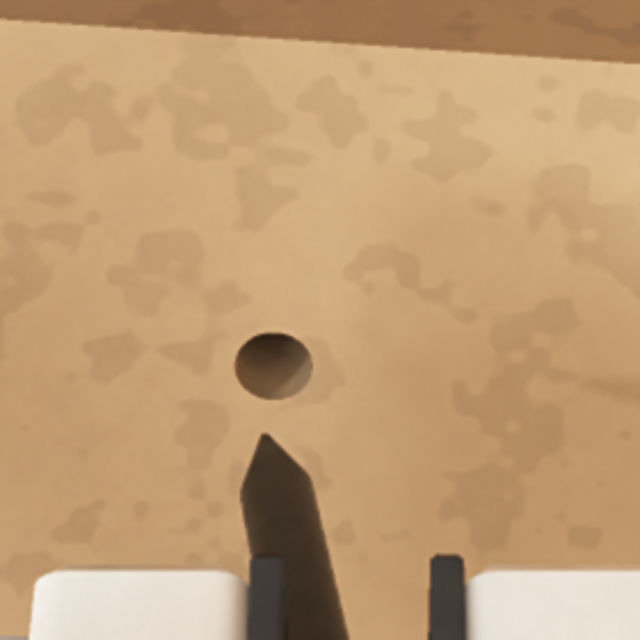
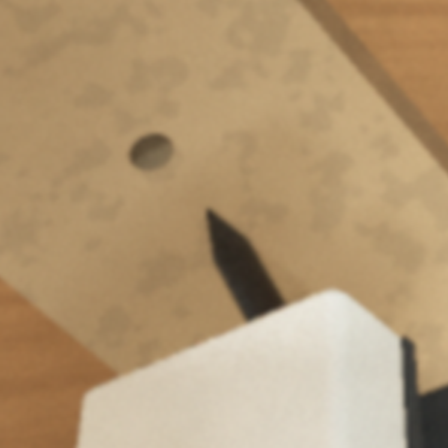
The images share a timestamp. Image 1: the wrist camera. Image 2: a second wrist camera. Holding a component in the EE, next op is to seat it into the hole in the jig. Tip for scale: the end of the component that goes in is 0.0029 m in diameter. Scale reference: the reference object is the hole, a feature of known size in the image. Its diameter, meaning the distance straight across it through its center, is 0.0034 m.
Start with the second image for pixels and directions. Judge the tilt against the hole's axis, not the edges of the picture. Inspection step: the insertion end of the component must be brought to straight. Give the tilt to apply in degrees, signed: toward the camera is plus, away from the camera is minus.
-6°

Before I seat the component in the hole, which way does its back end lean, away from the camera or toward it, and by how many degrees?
Away from the camera, by 6 degrees.

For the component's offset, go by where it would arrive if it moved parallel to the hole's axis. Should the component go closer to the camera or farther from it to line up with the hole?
Farther

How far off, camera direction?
1.1 mm too close to the camera.
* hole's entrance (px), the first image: (273, 366)
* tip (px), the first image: (265, 437)
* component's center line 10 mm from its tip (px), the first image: (294, 576)
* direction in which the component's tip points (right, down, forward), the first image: [-0.14, -0.26, 0.96]
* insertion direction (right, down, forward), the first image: [0.00, -0.33, 0.94]
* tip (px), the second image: (208, 210)
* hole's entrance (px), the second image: (151, 152)
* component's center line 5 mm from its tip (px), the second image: (236, 259)
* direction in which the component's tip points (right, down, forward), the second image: [-0.43, -0.48, 0.77]
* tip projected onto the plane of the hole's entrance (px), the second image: (178, 129)
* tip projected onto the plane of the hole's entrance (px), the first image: (273, 312)

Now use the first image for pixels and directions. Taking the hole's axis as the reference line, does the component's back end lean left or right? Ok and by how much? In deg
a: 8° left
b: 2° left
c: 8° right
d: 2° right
c

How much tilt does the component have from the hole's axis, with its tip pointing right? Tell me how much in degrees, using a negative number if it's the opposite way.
-8
